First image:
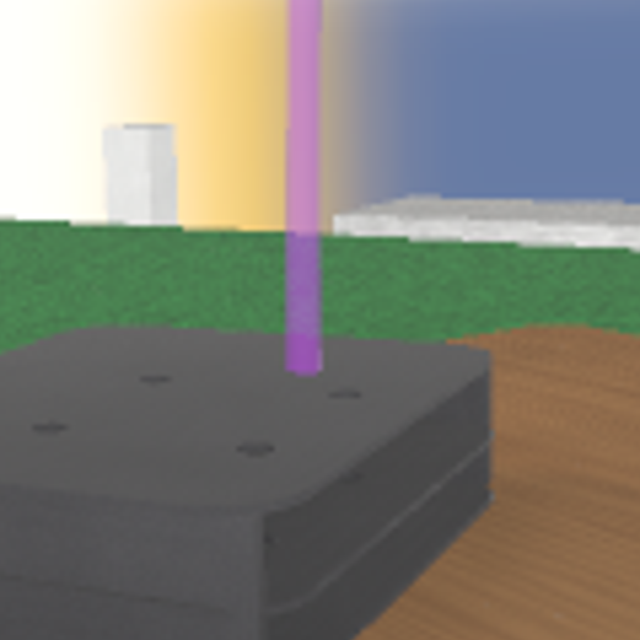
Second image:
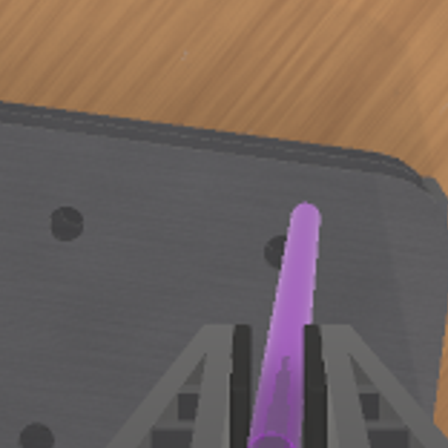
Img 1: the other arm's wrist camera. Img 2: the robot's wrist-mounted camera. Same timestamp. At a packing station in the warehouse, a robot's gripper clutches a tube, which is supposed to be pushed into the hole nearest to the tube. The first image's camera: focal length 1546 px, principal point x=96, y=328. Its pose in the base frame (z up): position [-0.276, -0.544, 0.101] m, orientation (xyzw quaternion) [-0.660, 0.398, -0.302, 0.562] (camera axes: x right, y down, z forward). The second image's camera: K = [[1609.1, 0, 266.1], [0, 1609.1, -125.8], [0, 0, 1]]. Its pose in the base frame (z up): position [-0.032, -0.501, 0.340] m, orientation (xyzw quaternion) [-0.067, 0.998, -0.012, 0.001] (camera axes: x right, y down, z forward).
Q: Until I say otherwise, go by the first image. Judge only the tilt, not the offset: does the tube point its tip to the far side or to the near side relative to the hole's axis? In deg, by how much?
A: near side, 2°
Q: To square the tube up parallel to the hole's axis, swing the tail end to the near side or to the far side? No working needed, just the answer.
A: near side
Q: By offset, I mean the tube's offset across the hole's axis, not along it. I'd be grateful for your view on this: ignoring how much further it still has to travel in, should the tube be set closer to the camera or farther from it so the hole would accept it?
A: farther
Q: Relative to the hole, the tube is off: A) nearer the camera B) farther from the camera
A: A
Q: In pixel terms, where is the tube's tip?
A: x=302, y=370
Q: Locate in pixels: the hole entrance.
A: x=256, y=448
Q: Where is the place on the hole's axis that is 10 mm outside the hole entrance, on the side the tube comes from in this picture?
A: x=254, y=391
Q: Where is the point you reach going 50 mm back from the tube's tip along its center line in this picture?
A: x=303, y=60
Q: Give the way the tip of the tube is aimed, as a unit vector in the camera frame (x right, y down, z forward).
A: [0.02, 0.99, 0.15]
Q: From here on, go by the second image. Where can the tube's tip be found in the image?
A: x=305, y=217
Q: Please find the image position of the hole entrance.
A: x=281, y=253
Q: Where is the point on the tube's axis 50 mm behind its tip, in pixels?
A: x=297, y=274
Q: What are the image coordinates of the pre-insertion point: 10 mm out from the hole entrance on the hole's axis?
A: x=282, y=264
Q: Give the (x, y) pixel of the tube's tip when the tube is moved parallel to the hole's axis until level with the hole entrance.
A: x=303, y=202
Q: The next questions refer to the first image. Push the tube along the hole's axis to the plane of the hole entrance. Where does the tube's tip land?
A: x=304, y=458
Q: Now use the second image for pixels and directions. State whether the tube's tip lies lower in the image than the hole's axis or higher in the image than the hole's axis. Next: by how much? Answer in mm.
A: higher, 9.7 mm
